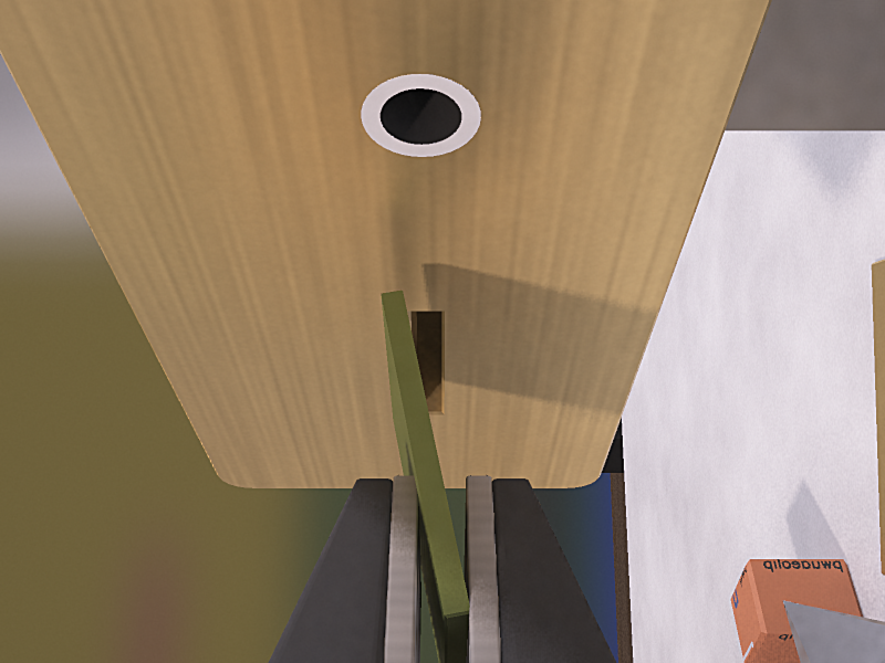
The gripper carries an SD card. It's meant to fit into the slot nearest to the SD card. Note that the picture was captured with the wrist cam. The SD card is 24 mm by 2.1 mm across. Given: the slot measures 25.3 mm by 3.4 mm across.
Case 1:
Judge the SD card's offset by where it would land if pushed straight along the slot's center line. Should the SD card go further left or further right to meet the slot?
right
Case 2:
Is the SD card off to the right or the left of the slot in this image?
The left
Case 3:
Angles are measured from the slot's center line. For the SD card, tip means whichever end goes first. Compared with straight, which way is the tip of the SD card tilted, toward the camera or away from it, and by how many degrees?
Away from the camera, 5°
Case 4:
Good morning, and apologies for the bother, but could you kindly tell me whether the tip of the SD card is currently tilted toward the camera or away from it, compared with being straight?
Away
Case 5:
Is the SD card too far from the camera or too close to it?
Too close to the camera, by 12 mm.
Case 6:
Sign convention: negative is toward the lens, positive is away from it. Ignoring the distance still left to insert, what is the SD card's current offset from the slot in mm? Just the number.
-12
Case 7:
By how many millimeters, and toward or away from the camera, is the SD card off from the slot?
12 mm toward the camera.
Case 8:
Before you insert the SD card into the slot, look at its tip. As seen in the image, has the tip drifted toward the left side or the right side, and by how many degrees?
The left side, 11 degrees
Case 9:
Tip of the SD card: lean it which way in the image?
Right
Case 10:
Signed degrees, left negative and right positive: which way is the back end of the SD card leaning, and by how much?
+11°
